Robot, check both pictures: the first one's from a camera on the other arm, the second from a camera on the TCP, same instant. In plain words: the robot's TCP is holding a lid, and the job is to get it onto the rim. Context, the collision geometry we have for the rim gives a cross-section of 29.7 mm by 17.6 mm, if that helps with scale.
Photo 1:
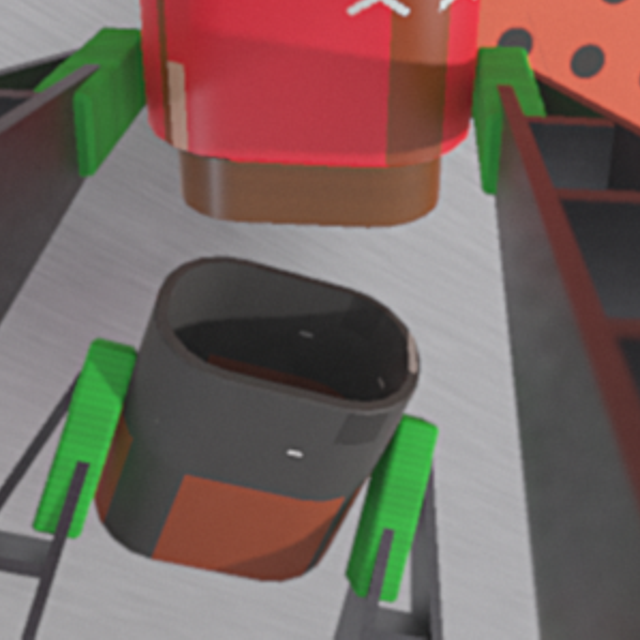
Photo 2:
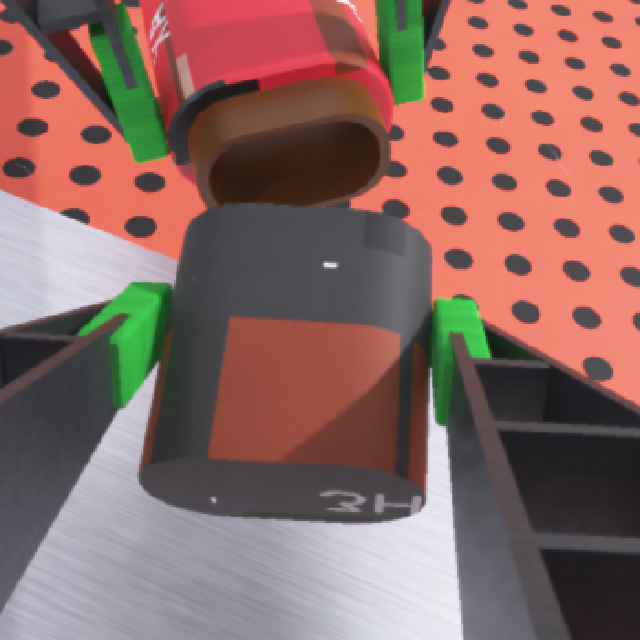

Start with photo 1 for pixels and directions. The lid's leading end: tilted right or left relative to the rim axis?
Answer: Right

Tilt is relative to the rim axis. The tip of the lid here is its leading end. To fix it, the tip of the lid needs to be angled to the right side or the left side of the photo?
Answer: It needs to be angled to the left side.

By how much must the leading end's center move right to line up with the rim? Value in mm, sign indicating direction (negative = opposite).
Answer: 2

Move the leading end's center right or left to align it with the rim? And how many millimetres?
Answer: Right, 2 mm
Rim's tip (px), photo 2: [296, 170]

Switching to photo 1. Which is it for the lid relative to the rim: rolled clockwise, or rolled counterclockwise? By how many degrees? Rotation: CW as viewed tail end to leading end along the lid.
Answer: Clockwise, 4°

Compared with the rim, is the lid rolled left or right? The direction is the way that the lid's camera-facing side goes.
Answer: Right

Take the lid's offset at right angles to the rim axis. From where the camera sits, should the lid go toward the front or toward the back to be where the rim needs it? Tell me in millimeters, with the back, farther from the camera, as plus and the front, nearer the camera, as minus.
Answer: +2 mm

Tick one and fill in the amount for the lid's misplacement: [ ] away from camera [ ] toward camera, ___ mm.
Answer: Toward camera, 2 mm
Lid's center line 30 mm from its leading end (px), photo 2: [287, 461]
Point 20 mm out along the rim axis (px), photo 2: [327, 269]

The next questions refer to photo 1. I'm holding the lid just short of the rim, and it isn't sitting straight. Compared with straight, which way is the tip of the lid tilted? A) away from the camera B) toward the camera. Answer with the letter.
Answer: B

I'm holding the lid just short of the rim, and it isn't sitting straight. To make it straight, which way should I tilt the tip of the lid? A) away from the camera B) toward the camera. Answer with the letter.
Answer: A
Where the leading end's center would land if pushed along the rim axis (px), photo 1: [292, 196]
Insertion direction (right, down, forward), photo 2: [-0.27, -0.79, 0.55]
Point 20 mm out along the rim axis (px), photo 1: [311, 328]
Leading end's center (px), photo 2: [309, 253]
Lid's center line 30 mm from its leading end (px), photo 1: [226, 483]
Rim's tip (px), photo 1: [312, 186]
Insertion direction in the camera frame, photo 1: [0.05, -0.90, -0.42]
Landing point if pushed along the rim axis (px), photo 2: [281, 161]
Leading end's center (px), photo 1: [293, 329]
